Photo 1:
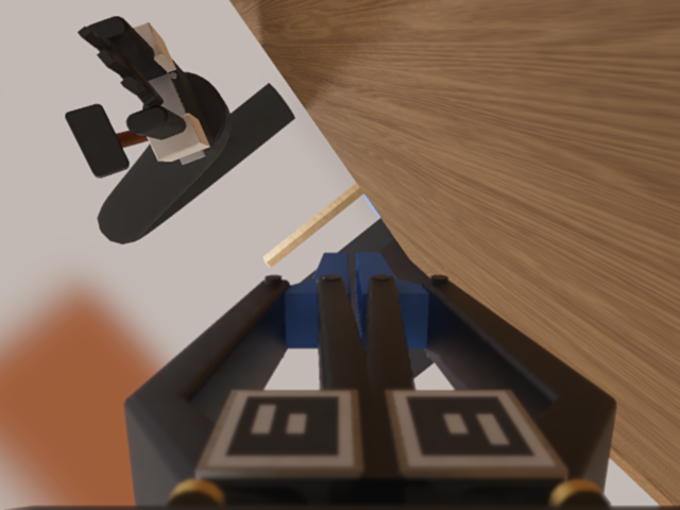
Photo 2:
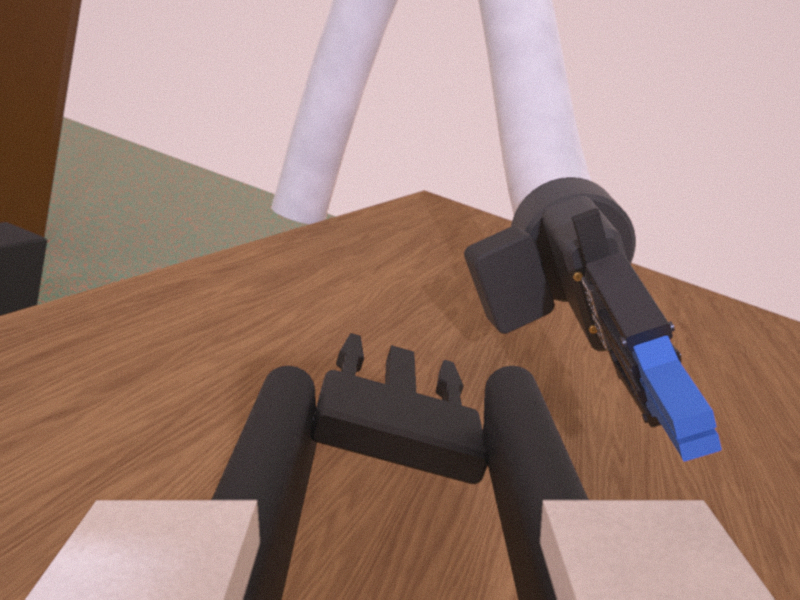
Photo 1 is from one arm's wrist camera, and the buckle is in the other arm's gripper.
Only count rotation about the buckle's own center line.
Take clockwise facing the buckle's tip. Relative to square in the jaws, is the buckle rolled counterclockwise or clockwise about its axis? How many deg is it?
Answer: counterclockwise, 17°

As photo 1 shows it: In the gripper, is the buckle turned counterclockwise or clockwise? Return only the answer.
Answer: counterclockwise

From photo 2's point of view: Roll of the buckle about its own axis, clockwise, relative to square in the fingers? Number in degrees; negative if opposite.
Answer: 17
